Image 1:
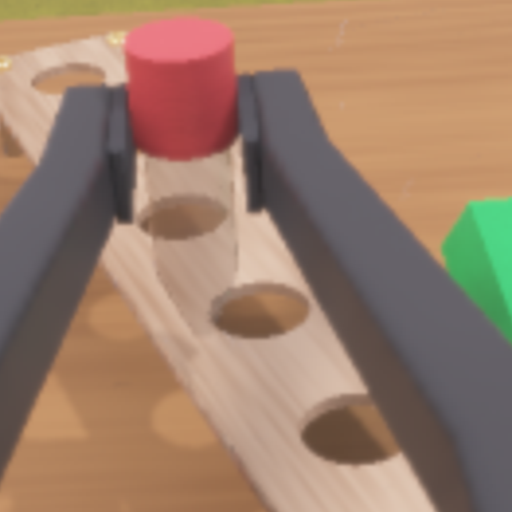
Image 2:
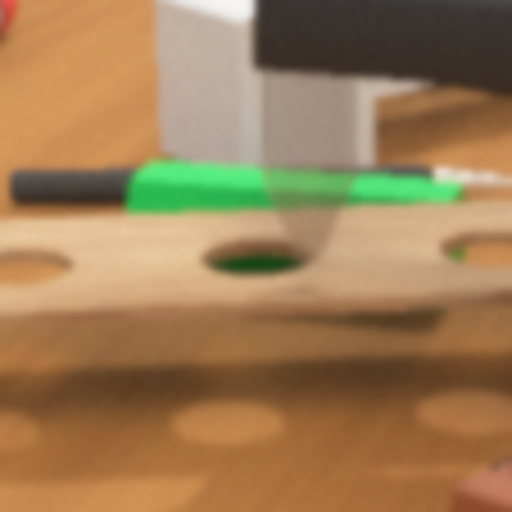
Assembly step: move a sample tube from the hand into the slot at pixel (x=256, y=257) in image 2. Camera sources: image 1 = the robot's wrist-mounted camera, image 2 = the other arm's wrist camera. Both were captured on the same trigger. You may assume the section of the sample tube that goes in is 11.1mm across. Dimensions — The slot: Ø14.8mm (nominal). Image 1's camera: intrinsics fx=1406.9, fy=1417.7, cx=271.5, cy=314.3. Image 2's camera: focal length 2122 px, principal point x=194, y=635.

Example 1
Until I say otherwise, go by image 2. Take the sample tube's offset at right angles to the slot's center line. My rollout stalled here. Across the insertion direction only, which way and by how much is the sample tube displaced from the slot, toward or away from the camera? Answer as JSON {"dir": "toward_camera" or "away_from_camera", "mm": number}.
{"dir": "toward_camera", "mm": 10.5}

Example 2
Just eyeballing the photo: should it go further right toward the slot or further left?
It should go further left.

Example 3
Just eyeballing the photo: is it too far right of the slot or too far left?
It's too far right.
